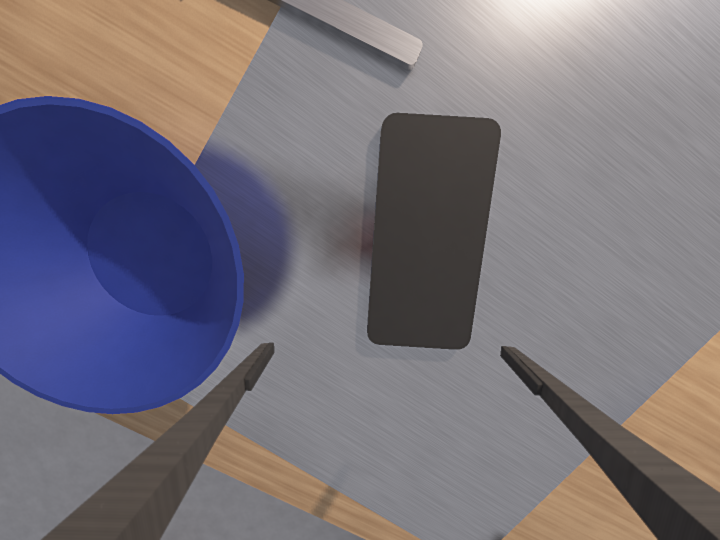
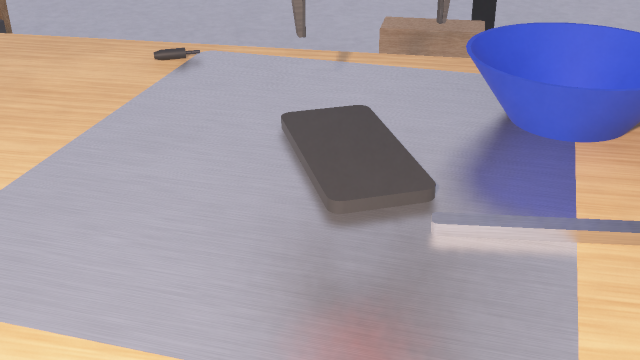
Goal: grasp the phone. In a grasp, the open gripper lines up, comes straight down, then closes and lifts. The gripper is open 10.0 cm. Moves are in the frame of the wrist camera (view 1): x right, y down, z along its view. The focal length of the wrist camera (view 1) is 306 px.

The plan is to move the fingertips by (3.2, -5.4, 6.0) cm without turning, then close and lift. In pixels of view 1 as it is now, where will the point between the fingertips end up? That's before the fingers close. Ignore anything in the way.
(428, 240)

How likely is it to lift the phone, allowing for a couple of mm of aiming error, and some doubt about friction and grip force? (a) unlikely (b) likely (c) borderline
b

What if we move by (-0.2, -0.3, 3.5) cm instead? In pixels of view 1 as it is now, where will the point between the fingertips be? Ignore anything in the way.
(377, 326)

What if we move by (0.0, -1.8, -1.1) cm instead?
(389, 310)
